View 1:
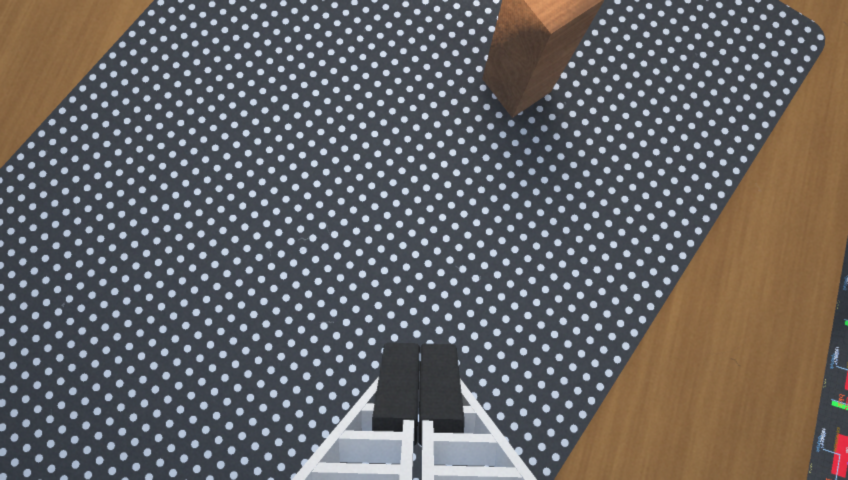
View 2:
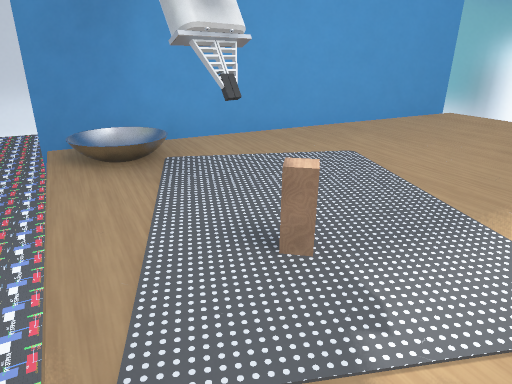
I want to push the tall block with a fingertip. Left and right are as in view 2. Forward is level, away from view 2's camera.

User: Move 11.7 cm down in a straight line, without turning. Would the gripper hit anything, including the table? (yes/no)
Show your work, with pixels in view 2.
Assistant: Path of the gripper's tip: (233, 99) to (234, 196)
Height above the table: 11.1 cm to -0.6 cm
After 10.9 cm, a finger hits the table at (233, 191).
Answer: yes
